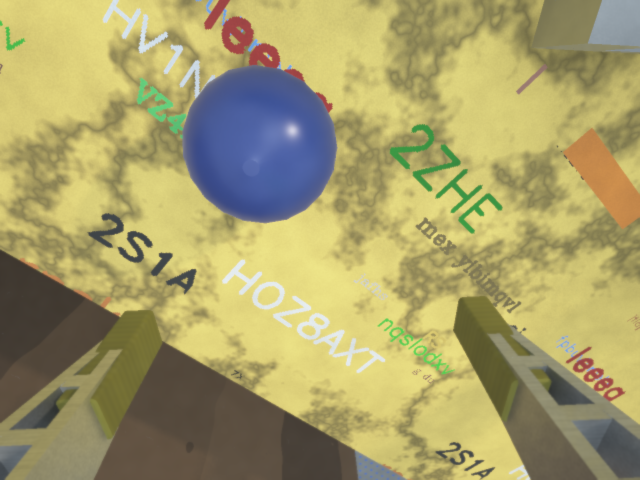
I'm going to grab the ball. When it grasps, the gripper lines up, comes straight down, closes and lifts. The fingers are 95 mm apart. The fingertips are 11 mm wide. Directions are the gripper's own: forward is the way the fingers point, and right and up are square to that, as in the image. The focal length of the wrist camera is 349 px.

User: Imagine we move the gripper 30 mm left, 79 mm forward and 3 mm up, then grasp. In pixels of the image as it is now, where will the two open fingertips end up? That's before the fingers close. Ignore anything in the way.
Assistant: (158, 221) and (342, 214)

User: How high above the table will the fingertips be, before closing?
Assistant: 35 mm

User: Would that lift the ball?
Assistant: No.

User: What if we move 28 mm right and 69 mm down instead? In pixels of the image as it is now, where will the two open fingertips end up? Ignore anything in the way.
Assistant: (267, 456) and (498, 446)

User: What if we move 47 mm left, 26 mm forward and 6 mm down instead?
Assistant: (66, 299) and (310, 289)

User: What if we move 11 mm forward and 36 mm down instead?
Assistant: (191, 378) and (431, 368)

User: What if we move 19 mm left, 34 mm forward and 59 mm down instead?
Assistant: (175, 377) and (373, 369)

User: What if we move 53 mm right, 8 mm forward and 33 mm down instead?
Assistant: (327, 375) and (573, 364)

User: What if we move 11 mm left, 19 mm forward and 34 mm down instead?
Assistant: (168, 361) and (399, 351)

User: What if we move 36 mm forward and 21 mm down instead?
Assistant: (201, 309) and (418, 300)

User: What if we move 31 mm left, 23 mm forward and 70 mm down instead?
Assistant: (146, 413) and (349, 404)
